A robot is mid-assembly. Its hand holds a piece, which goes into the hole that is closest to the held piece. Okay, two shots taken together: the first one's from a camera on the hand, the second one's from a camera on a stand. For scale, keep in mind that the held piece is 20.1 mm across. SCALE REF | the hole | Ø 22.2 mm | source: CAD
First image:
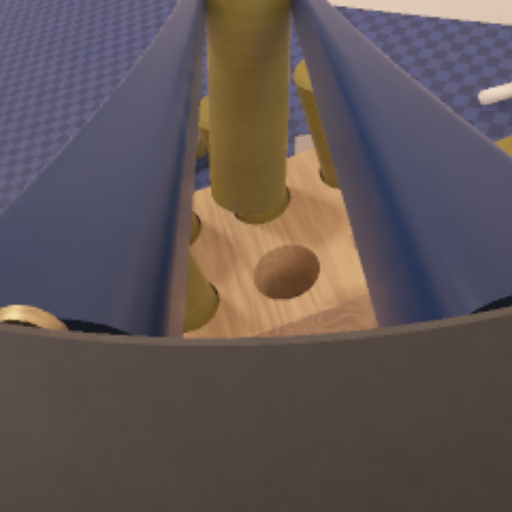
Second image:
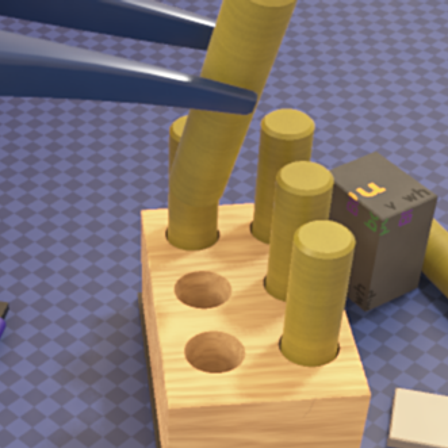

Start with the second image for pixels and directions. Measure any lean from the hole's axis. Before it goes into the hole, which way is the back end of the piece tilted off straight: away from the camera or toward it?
The back end is tilted 16.4° toward the camera.
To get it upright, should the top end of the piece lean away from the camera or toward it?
away
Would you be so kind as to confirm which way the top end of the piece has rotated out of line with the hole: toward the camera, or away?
Toward
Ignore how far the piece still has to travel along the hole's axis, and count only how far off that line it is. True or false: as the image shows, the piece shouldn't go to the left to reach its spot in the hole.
True
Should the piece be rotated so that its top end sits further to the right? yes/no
no
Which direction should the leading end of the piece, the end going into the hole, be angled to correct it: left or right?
right
